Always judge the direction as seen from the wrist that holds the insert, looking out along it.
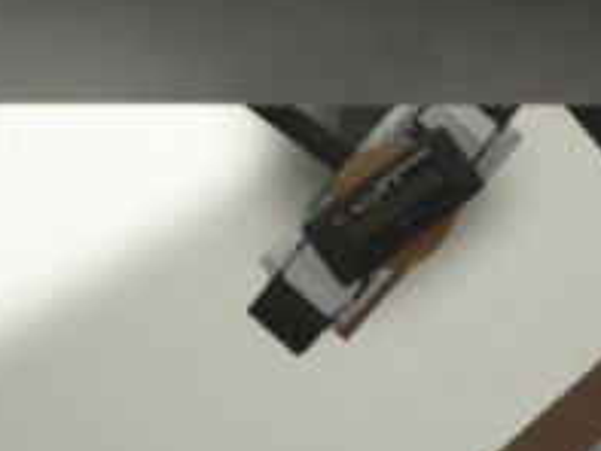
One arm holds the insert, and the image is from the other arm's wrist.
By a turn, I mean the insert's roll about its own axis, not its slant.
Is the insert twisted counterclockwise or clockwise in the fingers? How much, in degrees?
counterclockwise, 12 degrees
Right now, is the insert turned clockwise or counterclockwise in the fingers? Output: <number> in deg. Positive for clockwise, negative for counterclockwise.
-12
